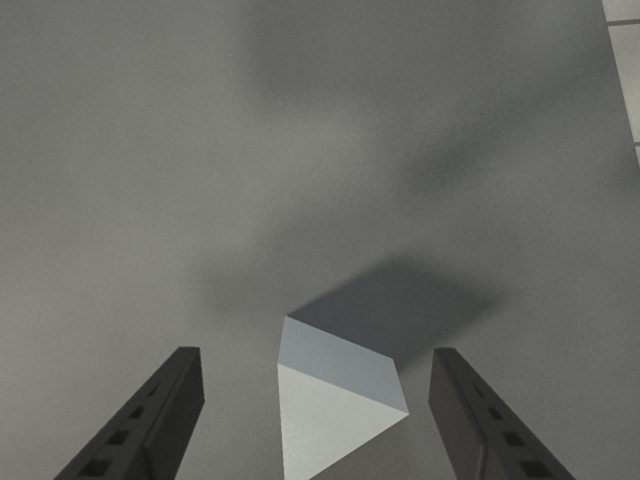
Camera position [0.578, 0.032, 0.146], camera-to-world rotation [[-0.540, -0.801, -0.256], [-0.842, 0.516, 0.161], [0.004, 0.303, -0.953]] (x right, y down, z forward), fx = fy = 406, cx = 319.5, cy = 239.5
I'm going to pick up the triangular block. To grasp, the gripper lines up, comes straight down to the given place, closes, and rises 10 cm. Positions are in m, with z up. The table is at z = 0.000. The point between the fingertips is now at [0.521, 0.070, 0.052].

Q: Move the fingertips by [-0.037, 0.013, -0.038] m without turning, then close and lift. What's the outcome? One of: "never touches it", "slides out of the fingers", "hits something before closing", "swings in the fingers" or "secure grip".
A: secure grip

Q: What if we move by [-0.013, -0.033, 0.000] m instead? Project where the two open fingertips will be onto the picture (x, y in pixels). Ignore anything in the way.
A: [330, 351] and [562, 352]

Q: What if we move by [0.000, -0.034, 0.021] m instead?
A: [303, 361] and [597, 362]

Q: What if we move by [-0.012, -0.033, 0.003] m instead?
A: [330, 355] and [568, 356]
